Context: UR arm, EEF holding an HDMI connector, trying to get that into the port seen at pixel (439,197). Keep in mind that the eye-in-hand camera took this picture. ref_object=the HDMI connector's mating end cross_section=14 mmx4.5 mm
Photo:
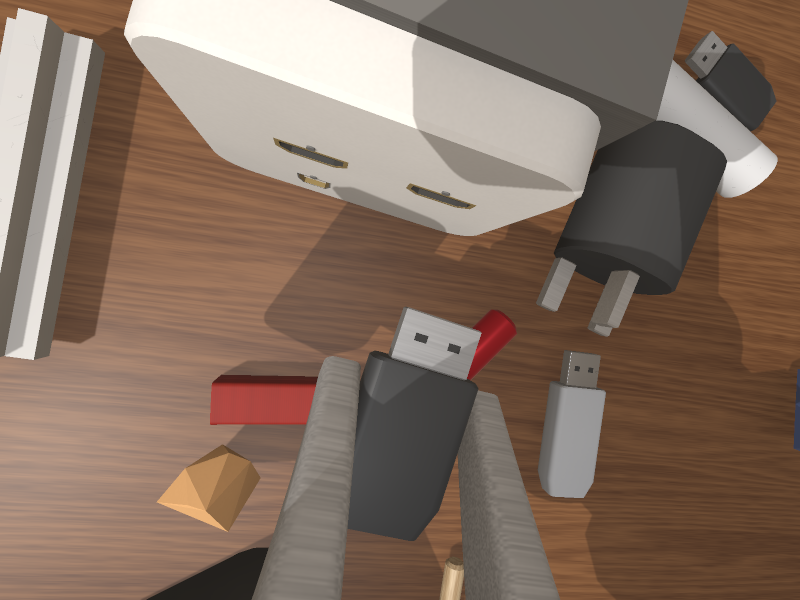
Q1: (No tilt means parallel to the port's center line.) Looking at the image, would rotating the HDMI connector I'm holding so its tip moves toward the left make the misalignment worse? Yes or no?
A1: No

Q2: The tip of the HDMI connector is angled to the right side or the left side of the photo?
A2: It is angled to the right side.

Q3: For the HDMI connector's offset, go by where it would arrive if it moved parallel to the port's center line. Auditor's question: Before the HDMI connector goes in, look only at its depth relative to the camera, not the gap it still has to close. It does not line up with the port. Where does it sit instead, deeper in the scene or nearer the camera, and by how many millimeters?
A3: Nearer the camera, 28.0 mm

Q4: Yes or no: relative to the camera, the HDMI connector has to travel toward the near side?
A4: No
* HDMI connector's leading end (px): (441,318)
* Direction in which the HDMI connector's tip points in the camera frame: [0.31, -0.95, 0.03]
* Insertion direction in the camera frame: [0.27, -0.96, 0.02]
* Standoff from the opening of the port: 28.3 mm
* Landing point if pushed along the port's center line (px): (483,163)
